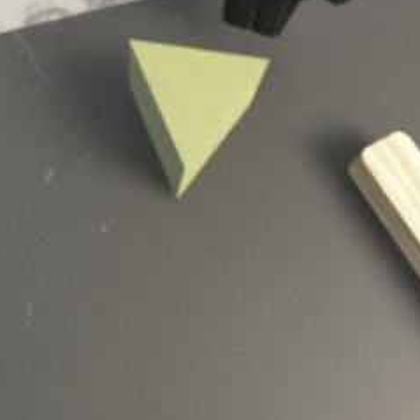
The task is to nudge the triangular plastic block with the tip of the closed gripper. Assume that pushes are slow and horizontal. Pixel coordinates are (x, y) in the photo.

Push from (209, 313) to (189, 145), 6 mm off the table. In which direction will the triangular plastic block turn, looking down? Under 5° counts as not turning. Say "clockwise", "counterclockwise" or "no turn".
clockwise
